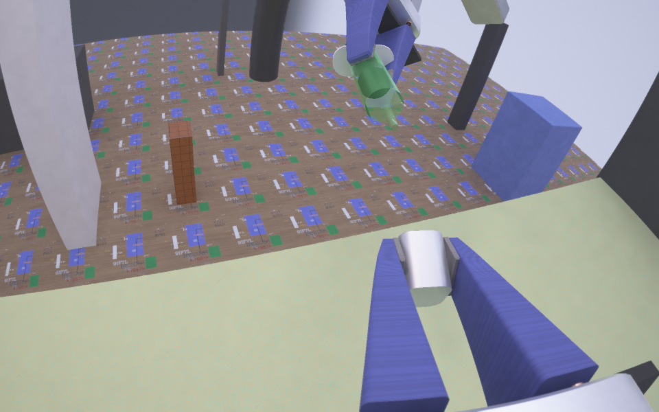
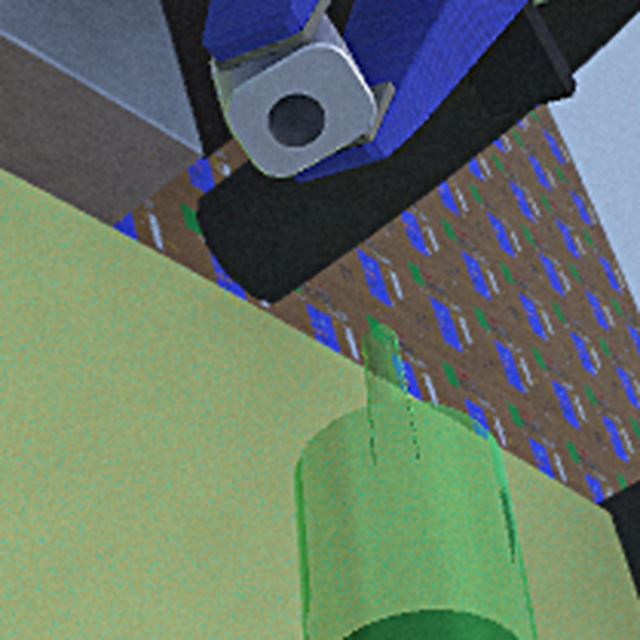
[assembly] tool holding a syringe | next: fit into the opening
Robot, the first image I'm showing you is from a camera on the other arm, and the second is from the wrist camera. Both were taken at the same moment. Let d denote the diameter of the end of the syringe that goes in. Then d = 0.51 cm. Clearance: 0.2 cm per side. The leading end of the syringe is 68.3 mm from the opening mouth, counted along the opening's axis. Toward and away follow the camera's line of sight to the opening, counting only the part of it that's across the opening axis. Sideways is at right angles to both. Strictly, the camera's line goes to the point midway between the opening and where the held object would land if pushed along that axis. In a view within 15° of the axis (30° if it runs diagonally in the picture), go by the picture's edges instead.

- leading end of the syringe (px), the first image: [394, 128]
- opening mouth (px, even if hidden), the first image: [414, 245]
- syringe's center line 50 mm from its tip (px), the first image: [375, 85]
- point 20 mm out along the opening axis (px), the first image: [408, 204]
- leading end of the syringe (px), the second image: [379, 338]
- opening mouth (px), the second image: [296, 120]
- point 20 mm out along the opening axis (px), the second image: [316, 172]
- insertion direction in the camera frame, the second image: [-0.01, -0.62, 0.78]
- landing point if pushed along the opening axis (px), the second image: [296, 120]
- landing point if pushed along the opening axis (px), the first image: [414, 245]
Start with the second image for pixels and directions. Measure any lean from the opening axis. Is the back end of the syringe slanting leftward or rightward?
It slants leftward.
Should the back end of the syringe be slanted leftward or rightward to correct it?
It should be slanted rightward.
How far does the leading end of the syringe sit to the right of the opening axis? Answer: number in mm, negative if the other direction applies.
0.0
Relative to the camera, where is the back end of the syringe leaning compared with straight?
Away from the camera
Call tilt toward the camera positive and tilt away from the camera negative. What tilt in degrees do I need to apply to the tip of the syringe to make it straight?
-7°
